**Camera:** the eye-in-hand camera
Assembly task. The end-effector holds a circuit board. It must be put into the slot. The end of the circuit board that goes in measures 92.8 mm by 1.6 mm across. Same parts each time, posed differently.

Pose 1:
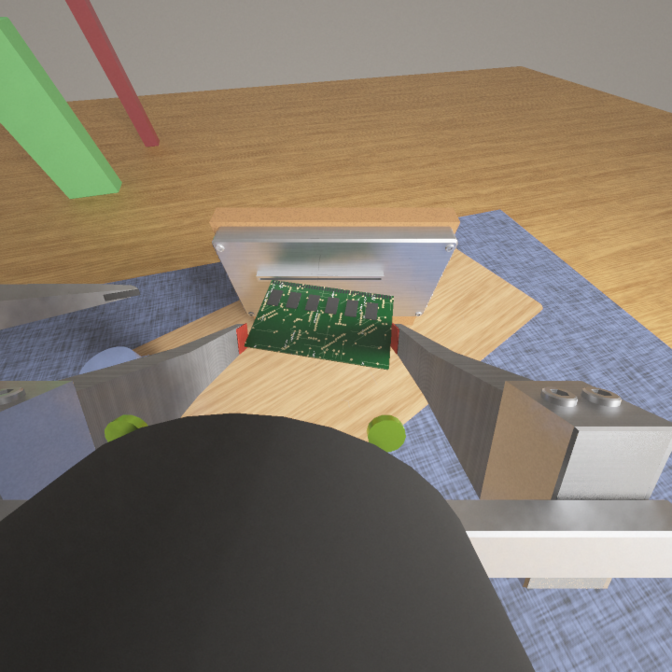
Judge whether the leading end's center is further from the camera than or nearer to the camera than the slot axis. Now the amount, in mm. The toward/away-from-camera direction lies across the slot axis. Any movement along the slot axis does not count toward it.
Further, 1.0 mm
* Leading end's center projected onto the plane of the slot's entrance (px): (331, 280)

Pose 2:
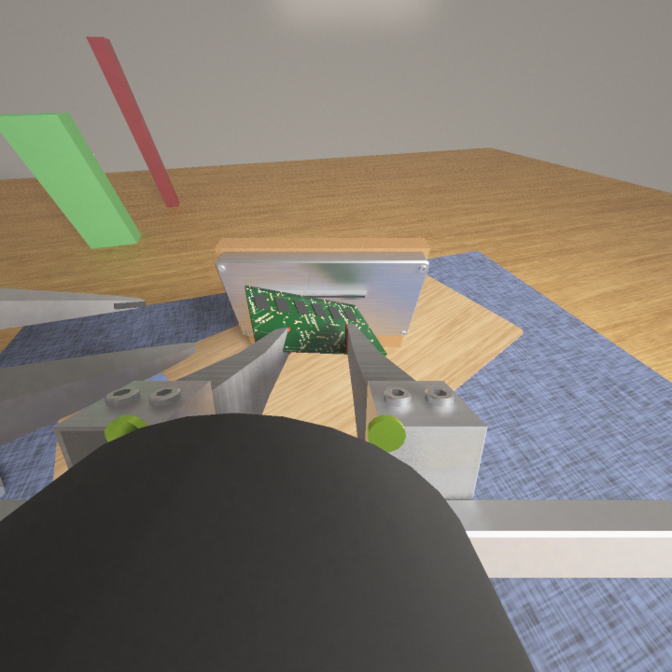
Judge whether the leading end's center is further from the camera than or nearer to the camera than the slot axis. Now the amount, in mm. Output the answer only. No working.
Nearer, 11.1 mm
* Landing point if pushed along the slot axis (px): (308, 285)

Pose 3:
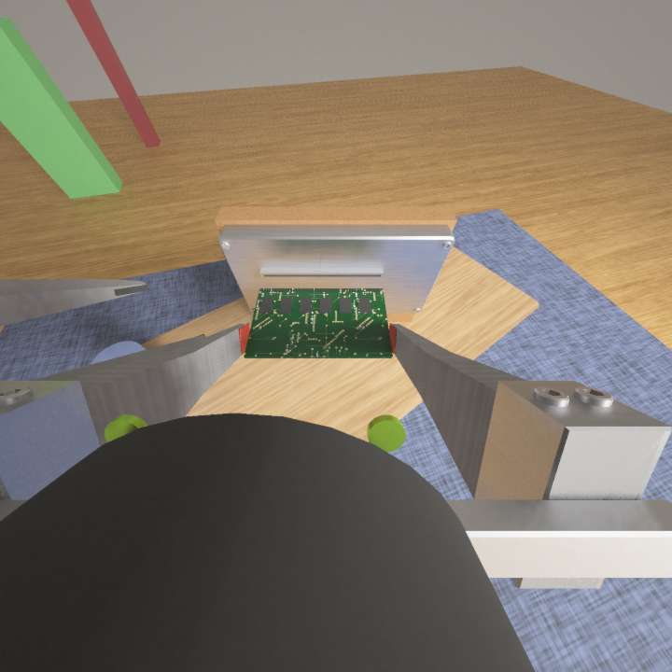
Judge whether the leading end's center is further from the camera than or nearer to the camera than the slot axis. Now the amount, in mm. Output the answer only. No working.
0.0 mm
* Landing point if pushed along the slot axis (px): (321, 275)

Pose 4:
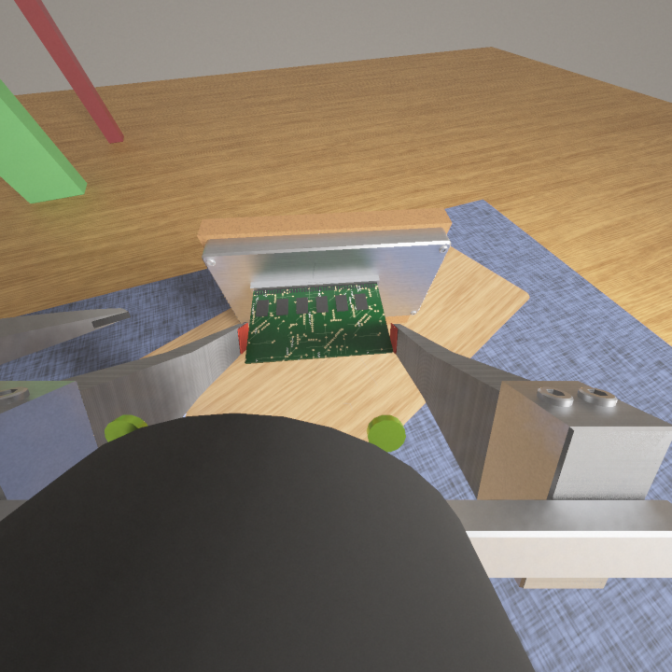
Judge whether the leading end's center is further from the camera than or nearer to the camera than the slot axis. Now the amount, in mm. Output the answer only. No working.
Nearer, 0.1 mm
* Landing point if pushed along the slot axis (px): (316, 286)

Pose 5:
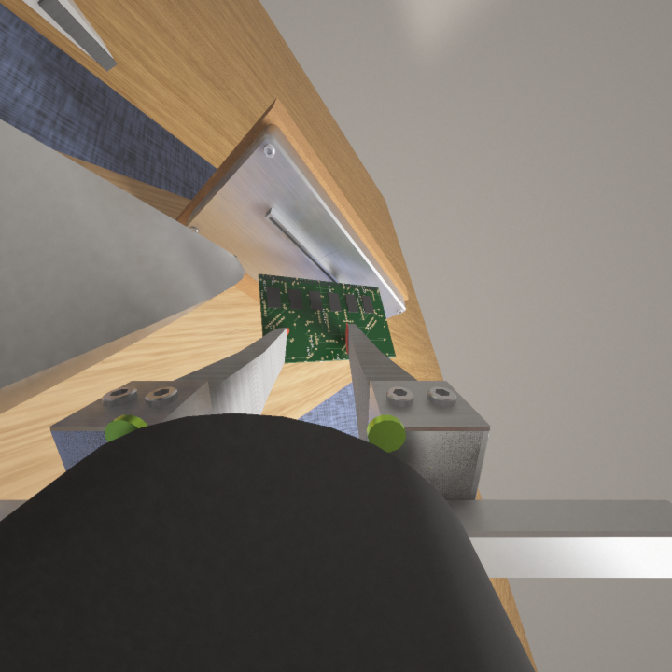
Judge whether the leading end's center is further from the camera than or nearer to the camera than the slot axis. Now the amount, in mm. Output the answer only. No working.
Further, 3.2 mm
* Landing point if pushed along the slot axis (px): (325, 270)

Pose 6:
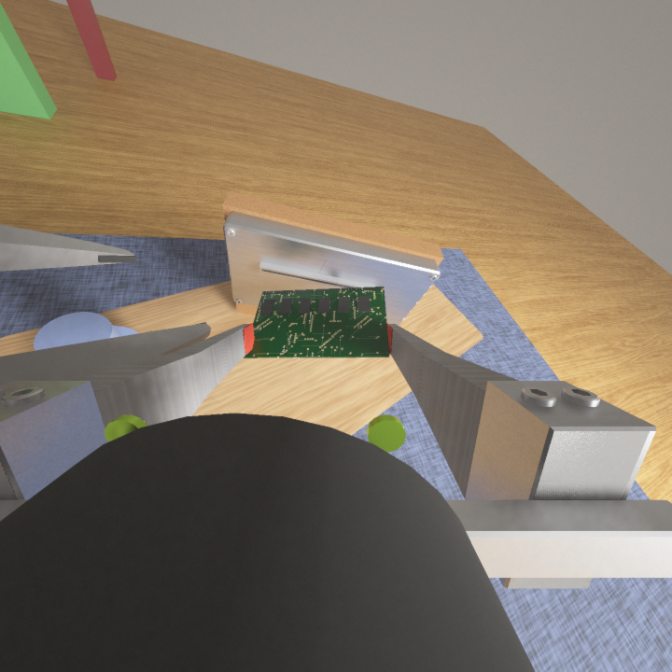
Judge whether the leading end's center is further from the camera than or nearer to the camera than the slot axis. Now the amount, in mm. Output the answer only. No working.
Nearer, 7.6 mm
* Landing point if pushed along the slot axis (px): (322, 274)

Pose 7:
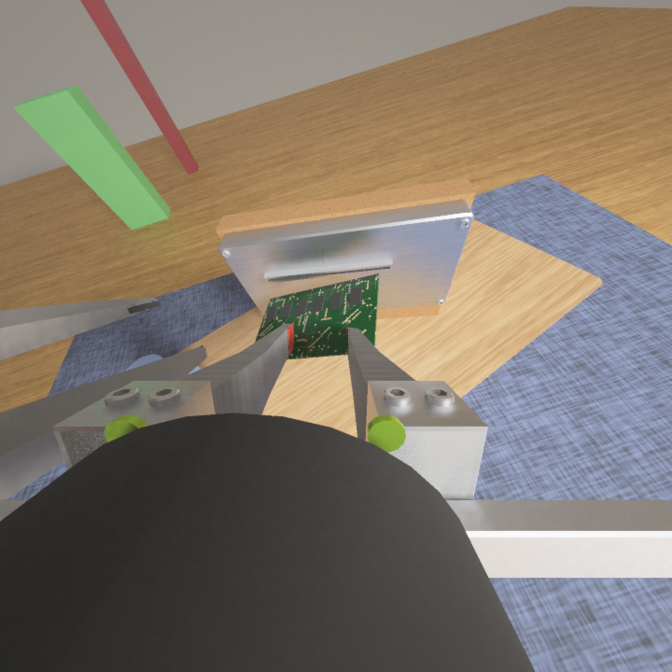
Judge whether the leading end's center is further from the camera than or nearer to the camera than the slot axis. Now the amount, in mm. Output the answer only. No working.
Further, 7.5 mm
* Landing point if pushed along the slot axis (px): (319, 281)

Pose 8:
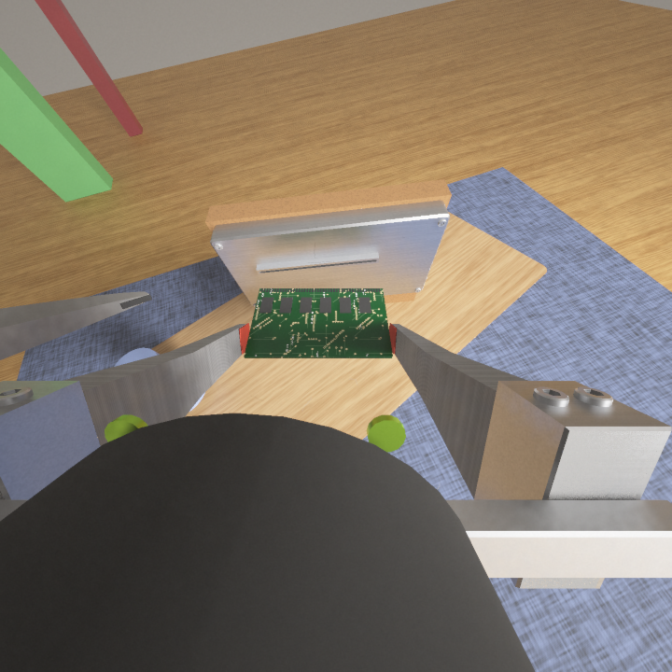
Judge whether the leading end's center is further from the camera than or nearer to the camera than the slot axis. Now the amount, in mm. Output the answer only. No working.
Further, 2.3 mm
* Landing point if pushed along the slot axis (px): (320, 268)
